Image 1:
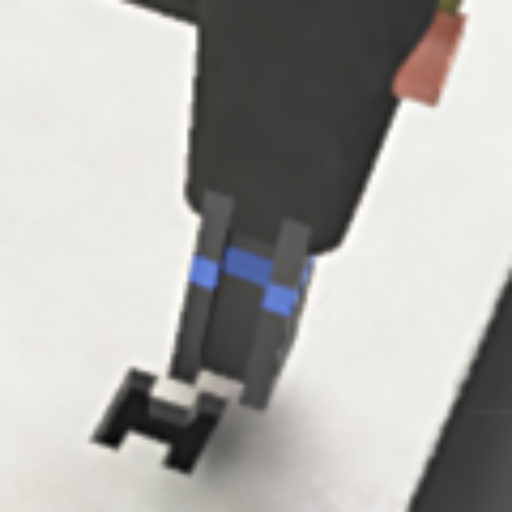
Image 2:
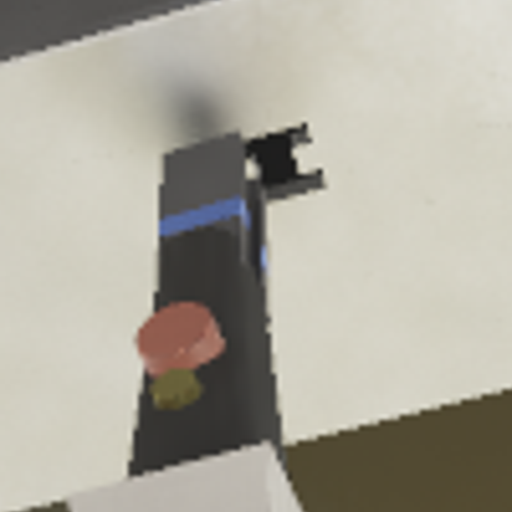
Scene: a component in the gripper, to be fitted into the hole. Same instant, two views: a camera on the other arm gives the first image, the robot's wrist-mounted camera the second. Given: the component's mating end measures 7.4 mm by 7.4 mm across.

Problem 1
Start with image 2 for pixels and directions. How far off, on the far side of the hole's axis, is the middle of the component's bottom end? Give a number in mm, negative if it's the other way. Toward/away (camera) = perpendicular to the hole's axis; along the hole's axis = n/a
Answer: -2.2

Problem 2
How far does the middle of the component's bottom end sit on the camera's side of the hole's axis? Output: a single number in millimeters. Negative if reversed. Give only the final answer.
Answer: 2.2

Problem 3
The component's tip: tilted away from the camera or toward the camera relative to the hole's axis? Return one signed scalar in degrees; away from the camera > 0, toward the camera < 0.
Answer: 4.2

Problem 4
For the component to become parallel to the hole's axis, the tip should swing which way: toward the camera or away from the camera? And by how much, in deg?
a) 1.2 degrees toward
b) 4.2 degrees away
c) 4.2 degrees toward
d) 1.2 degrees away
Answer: c

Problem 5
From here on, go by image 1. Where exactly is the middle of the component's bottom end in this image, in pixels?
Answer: (231, 361)

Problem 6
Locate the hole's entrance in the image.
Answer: (159, 420)

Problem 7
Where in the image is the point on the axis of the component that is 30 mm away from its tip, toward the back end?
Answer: (305, 49)

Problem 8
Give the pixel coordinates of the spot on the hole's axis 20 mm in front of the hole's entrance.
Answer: (174, 223)

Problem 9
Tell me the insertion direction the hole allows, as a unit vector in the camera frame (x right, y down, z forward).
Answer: [-0.07, 0.66, 0.75]

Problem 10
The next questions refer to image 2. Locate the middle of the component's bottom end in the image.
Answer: (214, 172)

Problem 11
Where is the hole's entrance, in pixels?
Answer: (276, 167)

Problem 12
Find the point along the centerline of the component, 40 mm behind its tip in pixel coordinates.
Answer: (213, 479)

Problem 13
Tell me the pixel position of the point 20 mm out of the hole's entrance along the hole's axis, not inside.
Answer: (293, 314)

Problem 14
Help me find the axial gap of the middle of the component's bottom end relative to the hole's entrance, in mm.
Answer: 2.6 mm

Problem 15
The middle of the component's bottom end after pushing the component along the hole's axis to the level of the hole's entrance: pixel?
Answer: (212, 154)

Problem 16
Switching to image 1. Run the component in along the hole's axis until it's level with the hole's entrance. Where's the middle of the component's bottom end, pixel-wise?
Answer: (228, 385)

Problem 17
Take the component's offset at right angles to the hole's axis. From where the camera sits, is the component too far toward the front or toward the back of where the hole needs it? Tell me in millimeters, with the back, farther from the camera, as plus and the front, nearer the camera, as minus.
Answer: +3.8 mm

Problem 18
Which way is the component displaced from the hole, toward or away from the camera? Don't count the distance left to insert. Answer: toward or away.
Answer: away
